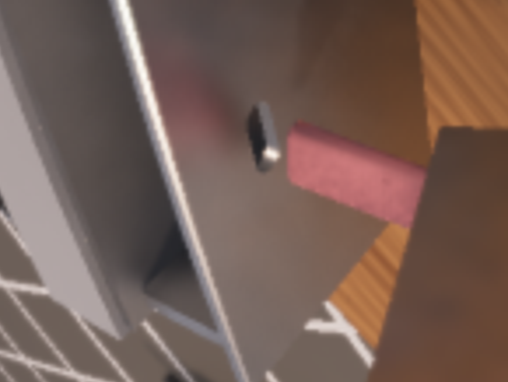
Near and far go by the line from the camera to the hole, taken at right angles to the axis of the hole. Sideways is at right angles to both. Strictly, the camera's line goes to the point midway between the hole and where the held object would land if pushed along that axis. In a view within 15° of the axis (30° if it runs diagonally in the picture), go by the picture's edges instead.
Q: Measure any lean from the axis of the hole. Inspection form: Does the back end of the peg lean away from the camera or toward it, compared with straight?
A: The back end leans 10° away from the camera.
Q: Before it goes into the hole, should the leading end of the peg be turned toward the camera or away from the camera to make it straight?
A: away
